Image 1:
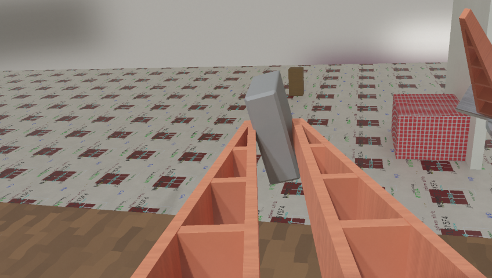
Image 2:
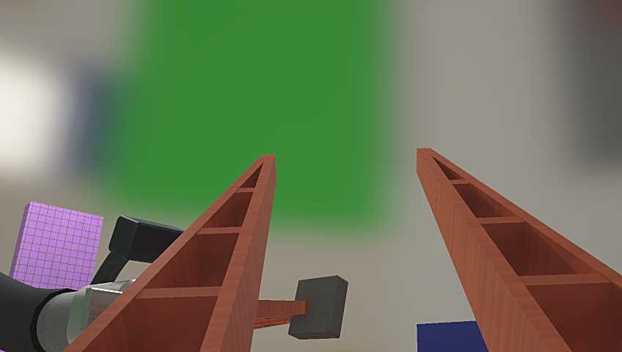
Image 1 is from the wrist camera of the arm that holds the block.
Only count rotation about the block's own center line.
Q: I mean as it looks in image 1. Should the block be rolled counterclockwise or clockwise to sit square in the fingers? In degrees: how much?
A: 14 degrees clockwise
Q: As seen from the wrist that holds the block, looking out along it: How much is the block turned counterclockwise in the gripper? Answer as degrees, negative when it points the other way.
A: 14
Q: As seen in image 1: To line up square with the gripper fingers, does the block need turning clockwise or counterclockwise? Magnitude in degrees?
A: 14 degrees clockwise
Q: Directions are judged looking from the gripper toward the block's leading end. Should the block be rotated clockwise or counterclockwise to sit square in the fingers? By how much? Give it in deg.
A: 14 degrees clockwise
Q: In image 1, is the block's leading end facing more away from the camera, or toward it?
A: Away
